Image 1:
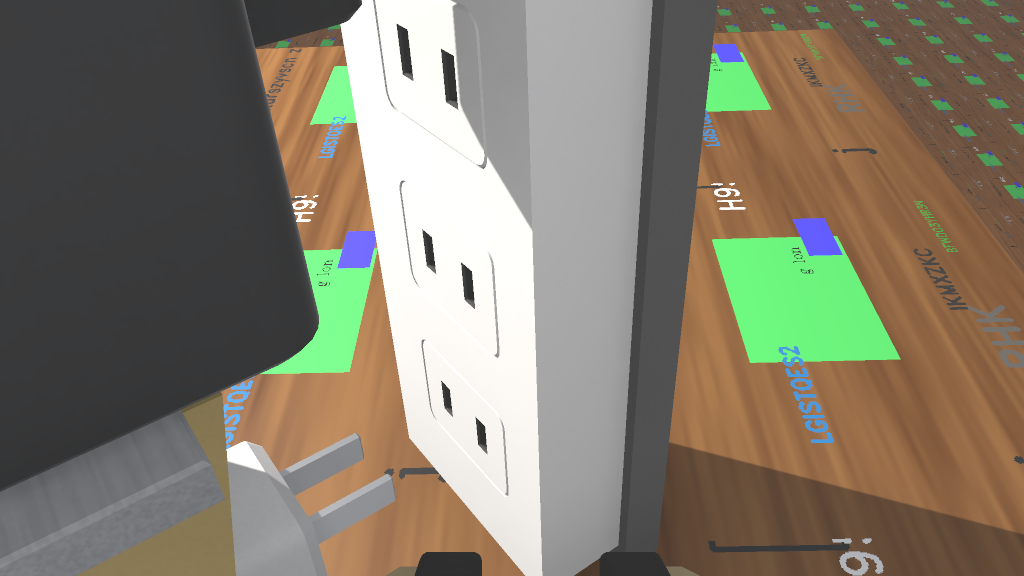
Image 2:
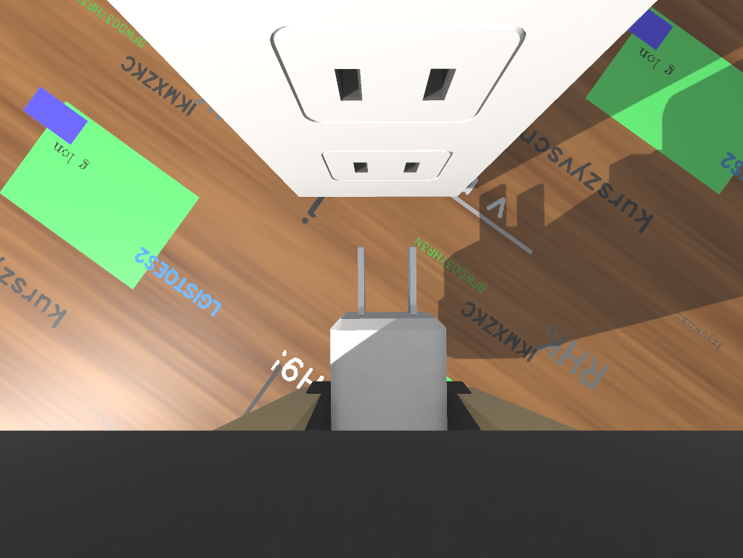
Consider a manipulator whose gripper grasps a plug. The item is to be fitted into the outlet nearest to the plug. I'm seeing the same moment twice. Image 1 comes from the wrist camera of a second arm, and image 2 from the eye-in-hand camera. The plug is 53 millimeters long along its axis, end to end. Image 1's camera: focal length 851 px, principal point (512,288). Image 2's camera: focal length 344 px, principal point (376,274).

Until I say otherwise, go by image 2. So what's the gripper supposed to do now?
It's lined up and straight, so guide it straight in.
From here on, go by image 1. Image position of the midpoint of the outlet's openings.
(463,417)
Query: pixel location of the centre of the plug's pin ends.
(377,465)
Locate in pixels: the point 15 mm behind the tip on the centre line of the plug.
(304,504)
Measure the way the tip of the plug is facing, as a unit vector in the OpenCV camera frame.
[0.81, -0.38, 0.45]
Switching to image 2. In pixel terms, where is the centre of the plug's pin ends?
(386,246)
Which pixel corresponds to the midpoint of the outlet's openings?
(386,167)
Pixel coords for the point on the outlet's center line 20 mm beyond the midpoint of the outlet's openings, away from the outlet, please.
(386,247)
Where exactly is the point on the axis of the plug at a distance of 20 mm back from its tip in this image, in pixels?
(387,326)
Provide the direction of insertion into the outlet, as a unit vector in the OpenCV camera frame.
[0.00, -1.00, 0.00]
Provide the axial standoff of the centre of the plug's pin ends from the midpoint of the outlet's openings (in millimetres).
19.9
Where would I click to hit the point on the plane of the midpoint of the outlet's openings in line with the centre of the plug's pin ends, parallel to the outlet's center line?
(386,168)
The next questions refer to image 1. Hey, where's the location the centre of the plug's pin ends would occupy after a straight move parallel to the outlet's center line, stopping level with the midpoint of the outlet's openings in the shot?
(464,418)
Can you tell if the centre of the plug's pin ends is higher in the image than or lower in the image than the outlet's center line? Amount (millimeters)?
0.2 mm lower
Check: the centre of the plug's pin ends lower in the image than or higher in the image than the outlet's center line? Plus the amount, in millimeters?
0.2 mm lower
